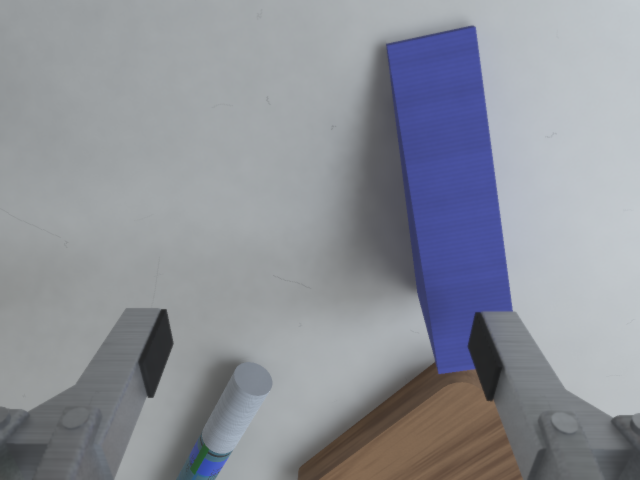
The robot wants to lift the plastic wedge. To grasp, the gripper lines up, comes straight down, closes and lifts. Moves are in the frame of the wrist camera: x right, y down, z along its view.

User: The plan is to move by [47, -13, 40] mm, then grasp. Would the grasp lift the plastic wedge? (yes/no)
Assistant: yes

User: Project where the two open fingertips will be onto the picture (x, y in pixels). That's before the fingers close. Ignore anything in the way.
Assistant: [346, 266] and [574, 268]

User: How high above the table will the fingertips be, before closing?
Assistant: 8 mm
